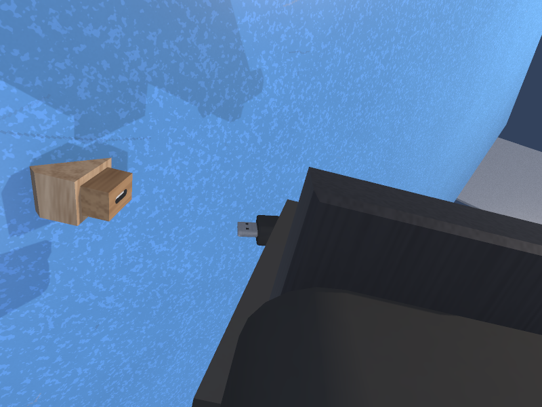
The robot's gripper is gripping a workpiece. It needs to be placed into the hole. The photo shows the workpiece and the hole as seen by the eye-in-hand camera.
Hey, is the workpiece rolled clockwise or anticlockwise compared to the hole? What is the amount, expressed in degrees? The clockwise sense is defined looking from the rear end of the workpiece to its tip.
clockwise, 5°
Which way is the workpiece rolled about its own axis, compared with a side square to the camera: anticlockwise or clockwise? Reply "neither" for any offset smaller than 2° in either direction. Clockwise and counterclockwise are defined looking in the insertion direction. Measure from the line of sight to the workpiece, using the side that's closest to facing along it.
anticlockwise
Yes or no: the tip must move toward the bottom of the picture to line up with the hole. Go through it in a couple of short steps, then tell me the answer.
Tip at (237, 228), hole at (121, 196)
Gap along the axis ≈ 43.7 mm
Pushed straight in, it lands at (116, 200)
Its miss has a component of 5.1 px toward the bottom of the picture
Scale that way ≈ 2.81 px/mm
Offset = 5.1 / 2.81 = 1.8 mm
Answer: no
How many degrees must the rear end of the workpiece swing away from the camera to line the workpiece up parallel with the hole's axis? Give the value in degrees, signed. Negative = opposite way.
-5
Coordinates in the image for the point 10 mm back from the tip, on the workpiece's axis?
(265, 230)
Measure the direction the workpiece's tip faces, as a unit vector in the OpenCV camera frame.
[-0.99, -0.06, -0.15]
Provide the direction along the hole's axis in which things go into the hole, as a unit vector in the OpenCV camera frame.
[-0.97, -0.23, -0.05]
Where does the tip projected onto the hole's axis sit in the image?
(239, 224)
